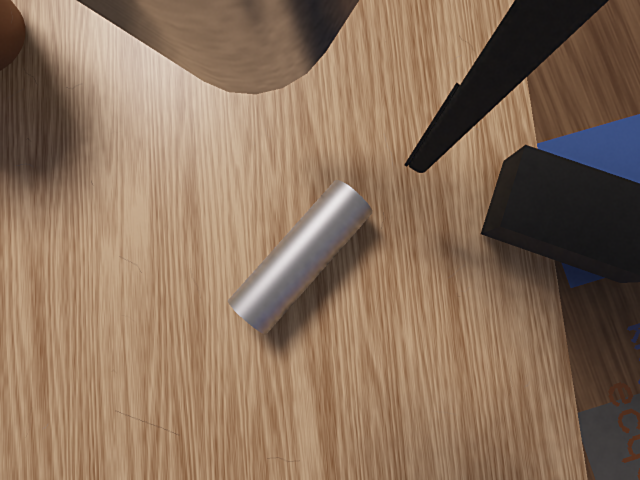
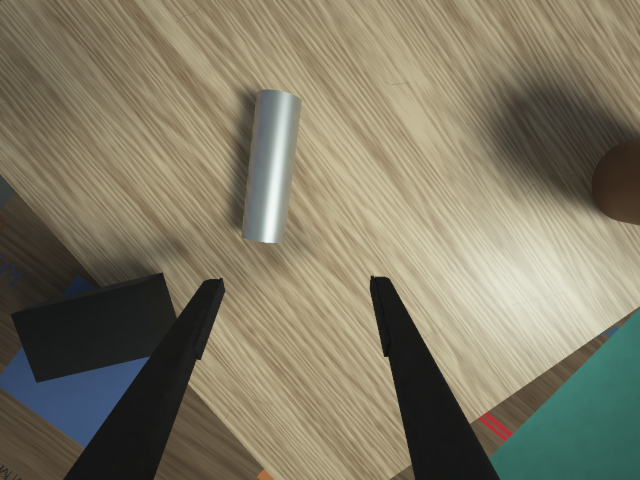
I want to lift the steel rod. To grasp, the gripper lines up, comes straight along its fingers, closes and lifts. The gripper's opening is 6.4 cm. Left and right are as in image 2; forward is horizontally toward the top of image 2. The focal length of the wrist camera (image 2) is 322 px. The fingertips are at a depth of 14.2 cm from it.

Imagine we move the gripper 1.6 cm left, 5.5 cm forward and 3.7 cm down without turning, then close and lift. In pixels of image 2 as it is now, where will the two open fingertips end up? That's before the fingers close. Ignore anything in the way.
(211, 165) and (331, 163)

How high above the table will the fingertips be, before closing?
0.9 cm

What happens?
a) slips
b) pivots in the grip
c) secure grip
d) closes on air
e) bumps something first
c
